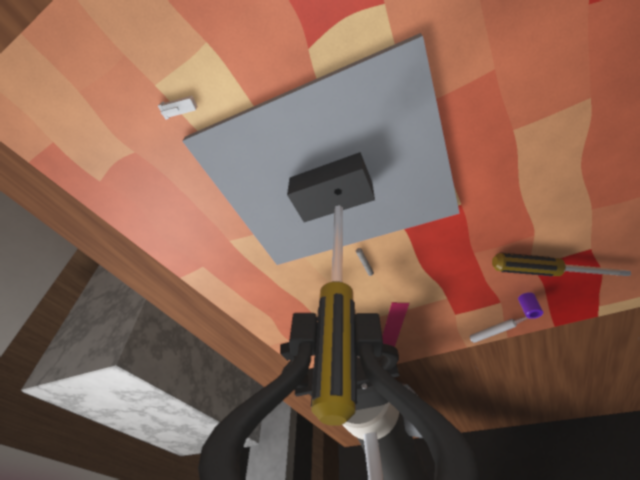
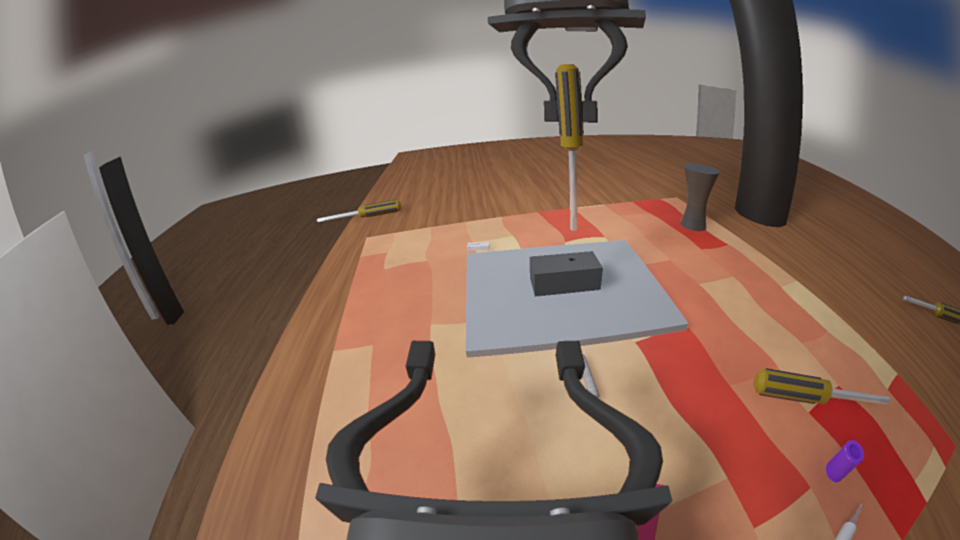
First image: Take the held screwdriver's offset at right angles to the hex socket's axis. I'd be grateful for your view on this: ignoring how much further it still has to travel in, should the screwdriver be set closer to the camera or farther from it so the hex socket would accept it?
farther
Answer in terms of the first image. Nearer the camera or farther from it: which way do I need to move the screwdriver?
Farther from it.
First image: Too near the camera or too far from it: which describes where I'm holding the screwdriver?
Too near the camera.
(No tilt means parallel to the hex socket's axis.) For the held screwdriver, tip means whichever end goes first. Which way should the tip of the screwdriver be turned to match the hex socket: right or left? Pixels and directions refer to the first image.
Left
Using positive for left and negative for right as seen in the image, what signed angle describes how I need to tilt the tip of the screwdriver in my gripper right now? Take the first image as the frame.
1.9°
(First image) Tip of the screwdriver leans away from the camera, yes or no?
Yes
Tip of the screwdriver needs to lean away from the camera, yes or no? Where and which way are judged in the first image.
No
